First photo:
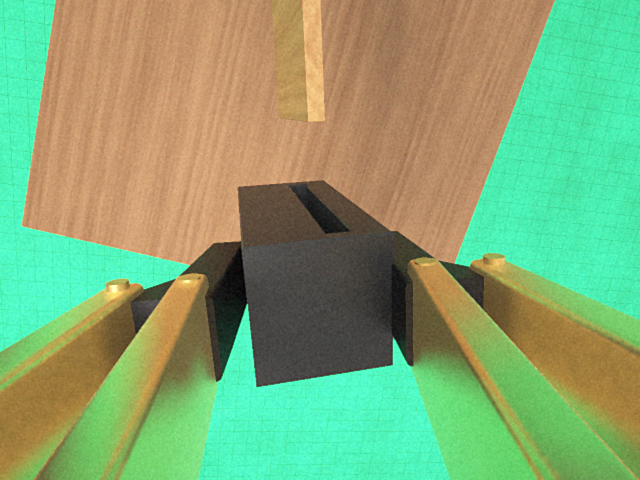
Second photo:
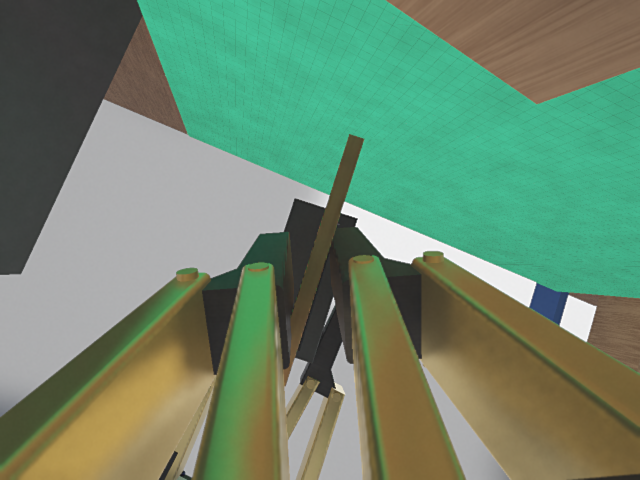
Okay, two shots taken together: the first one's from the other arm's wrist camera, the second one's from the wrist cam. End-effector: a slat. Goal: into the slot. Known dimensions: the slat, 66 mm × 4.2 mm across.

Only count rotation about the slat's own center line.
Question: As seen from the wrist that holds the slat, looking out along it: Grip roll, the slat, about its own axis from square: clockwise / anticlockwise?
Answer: Clockwise
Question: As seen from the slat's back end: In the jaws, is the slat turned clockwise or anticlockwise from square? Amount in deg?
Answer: 22° clockwise
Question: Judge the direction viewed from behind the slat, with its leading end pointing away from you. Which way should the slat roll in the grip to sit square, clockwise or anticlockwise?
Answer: Anticlockwise
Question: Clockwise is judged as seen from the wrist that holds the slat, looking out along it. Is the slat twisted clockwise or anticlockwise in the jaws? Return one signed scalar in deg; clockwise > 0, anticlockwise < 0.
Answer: 22
